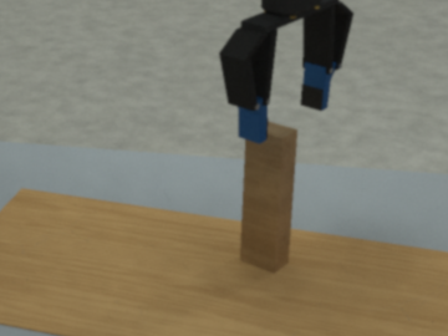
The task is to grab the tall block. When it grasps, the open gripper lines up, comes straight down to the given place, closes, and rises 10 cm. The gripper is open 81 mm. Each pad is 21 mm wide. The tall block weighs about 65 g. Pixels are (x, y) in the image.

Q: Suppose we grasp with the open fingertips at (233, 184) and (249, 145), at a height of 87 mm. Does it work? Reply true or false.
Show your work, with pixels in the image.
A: Way in: clear.
The fingers overlap it by 42 mm from their tips.
They only catch its edge, so the first finger pushes it aside.
Answer: false
